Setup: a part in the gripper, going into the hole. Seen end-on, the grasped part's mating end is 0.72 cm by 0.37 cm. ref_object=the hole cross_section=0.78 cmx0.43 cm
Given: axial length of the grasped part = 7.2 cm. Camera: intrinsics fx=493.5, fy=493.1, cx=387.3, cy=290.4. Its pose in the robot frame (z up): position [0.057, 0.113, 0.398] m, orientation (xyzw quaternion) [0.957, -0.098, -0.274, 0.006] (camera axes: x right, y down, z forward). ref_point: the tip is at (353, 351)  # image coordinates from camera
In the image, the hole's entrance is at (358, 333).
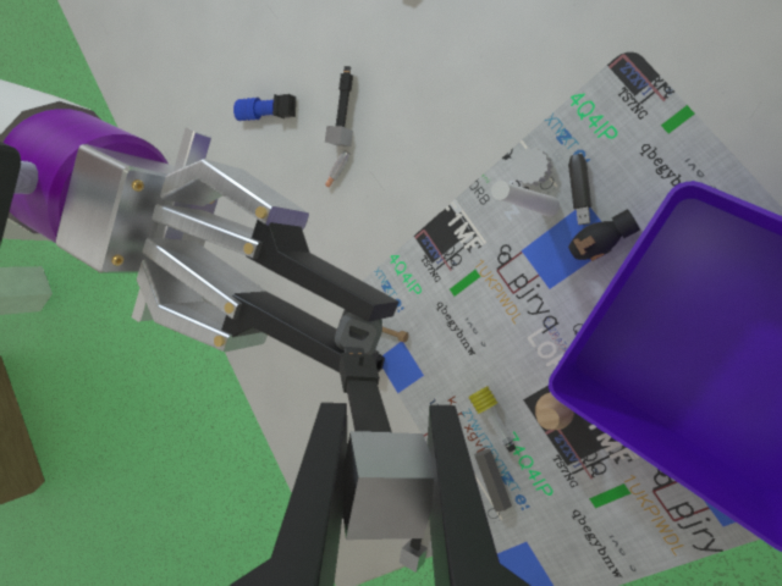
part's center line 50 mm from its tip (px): (376, 444)
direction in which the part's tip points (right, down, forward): [-0.19, -0.38, 0.91]
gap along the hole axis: 8.4 mm
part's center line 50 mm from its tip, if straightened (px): (342, 417)
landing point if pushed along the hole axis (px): (354, 343)
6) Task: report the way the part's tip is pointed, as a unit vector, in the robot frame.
[-0.56, 0.45, -0.70]
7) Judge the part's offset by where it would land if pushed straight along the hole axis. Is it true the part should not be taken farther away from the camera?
Yes
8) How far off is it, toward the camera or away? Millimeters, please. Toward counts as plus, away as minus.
-4.1 mm
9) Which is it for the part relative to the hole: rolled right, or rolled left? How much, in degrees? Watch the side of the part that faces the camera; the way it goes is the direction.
left, 11 degrees
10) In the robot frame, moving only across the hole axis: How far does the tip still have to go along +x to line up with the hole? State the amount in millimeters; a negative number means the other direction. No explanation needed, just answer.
2.3
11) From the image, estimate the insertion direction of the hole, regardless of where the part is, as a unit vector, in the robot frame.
[-0.49, 0.26, -0.83]
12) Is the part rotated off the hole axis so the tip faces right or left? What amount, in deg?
left, 11 degrees
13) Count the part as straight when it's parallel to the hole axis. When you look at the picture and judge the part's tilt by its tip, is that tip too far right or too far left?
The tip is too far left.
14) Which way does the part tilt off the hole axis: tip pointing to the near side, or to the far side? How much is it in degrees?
near side, 8 degrees
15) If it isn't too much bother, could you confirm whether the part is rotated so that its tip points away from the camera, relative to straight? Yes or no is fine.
No
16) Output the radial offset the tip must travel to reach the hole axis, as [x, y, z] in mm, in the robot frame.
[2.3, 3.4, -0.3]
